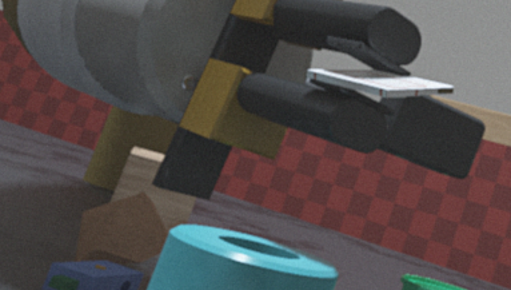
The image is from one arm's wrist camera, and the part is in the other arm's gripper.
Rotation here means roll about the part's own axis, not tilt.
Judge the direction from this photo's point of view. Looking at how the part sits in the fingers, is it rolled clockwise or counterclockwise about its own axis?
counterclockwise
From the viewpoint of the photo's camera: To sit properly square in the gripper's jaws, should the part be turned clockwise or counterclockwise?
clockwise
